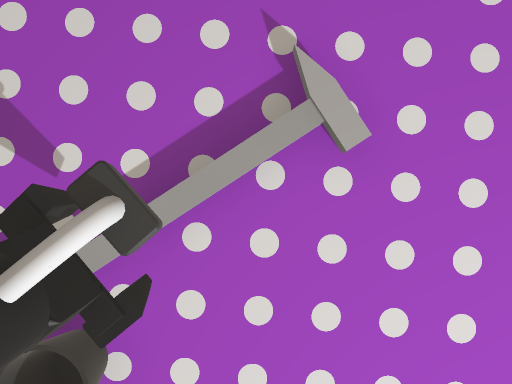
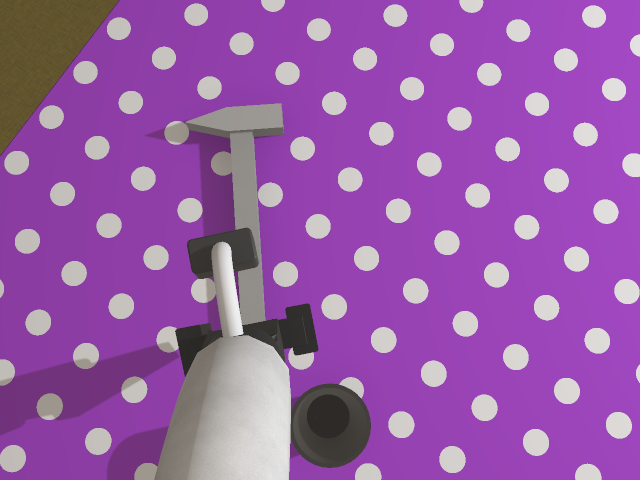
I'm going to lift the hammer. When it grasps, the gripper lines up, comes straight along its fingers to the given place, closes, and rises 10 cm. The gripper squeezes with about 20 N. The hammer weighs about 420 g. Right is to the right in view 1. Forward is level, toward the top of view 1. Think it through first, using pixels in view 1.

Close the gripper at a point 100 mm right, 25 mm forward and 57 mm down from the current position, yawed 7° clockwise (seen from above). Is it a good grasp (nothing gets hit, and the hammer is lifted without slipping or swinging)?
Open fingertips: (222, 173) and (267, 242)
Their height above the table: 8 mm
Way in: a finger hits the hammer at (212, 178).
Answer: No.
